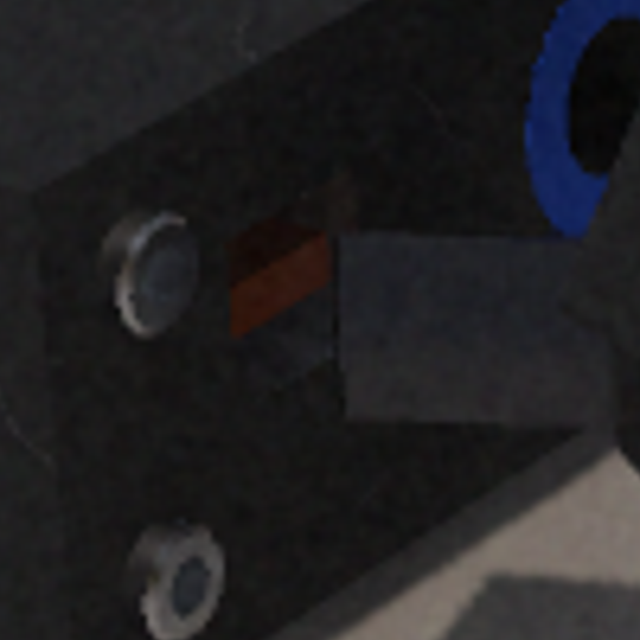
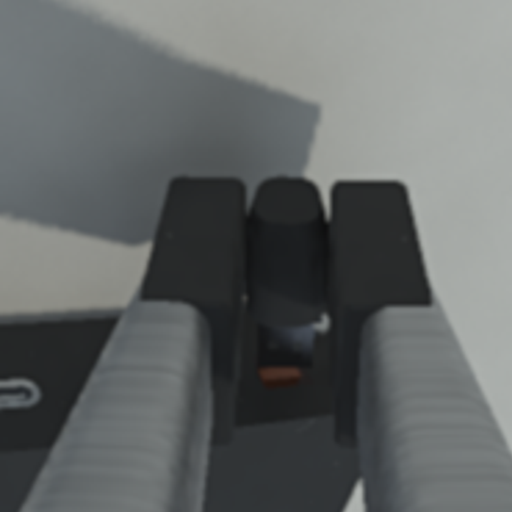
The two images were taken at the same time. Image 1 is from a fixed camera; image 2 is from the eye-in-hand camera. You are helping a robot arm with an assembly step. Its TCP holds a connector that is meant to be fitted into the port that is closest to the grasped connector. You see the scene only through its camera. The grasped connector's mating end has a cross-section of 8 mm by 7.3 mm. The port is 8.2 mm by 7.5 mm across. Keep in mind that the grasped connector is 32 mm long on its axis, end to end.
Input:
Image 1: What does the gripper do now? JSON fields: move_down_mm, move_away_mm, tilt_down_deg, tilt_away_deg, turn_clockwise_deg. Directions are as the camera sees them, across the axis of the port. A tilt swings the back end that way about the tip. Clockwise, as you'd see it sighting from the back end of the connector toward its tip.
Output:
{"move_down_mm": -0.5, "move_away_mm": -0.3, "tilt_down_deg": 12, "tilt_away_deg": -13, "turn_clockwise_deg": -23}
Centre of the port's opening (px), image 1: (295, 290)
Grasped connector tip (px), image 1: (368, 323)
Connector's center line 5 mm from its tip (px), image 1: (487, 327)
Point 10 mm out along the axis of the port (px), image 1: (498, 343)
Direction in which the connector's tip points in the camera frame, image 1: [-0.97, -0.02, 0.25]
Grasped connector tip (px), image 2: (285, 349)
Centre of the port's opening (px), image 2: (280, 369)
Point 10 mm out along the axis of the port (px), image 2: (298, 321)
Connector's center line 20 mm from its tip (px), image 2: (286, 261)
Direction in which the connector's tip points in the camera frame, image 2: [-0.03, 0.77, 0.63]
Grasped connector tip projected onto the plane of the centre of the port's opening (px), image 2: (279, 366)
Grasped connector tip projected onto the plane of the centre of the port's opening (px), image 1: (296, 304)
